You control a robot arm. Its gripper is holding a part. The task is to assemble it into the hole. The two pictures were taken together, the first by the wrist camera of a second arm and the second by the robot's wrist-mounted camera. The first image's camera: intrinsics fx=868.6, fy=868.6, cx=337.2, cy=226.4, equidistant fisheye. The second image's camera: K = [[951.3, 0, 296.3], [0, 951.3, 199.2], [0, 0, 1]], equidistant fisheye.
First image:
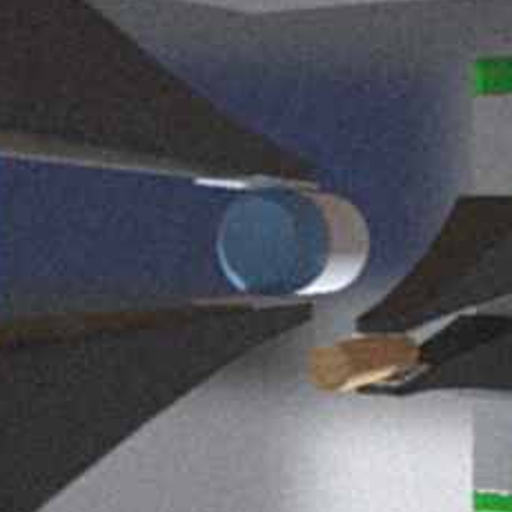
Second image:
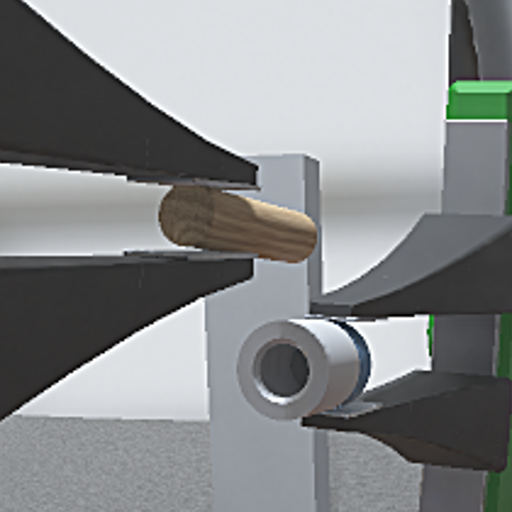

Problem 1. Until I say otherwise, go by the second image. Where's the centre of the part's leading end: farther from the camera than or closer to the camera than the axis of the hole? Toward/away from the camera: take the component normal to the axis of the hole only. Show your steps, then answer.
The second image: leading end at (293, 237), hole at (281, 370)
The first image: leading end at (328, 368), hole at (324, 242)
Let g be the gap along the axis, d the offset away from the second image's camera, and s the offset downward in the second image
s ≈ -23.0 mm
In the second image it looks -5.5 mm out along the axis: 0.42 g + 0.9 d + 0.15 s = -5.5
In the first image it looks 1.1 mm out along the axis: 0.43 g - 0.9 d + 0.07 s = 1.1
Solving: g = 0.8 mm, d = -2.6 mm
=> Closer

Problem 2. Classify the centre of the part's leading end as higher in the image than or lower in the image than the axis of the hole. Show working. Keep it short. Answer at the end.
Leading end at (293, 237), hole at (281, 370)
Gap along the axis ≈ 0.9 mm
Pushed straight in, it lands at (295, 237)
Its miss has a component of 133.0 px up in the image
Scale that way ≈ 5.78 px/mm
Offset = 133.0 / 5.78 = 23.0 mm
=> Higher

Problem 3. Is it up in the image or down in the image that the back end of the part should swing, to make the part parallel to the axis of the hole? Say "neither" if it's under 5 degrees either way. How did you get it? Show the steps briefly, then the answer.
Leading end at (293, 237)
30 mm back along its center line: (210, 219)
If it were straight, that would be at (209, 224)
The difference has a component of 4.7 px up in the image
At about 6.94 px/mm, that's 4.7 / 6.94 = 0.7 mm
Its back end leans asin(0.7 / 30) = 1° that way, so its leading end points down in the image
=> neither

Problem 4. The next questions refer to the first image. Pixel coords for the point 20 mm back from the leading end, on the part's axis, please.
(370, 358)

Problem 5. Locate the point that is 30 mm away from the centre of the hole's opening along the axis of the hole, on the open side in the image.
(384, 243)

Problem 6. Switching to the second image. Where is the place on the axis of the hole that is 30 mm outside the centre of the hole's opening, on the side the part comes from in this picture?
(196, 383)

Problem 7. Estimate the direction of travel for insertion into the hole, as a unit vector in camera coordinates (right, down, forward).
[0.40, 0.10, 0.91]

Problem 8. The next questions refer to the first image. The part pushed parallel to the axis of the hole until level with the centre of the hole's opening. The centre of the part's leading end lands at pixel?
(326, 369)
